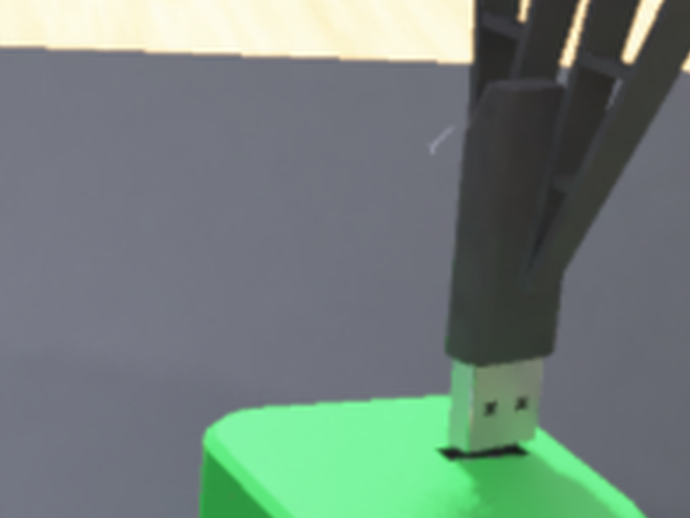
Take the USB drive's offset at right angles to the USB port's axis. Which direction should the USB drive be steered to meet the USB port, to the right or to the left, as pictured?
It should be steered to the left.

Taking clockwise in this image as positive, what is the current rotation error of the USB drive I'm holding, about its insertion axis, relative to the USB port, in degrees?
-13°
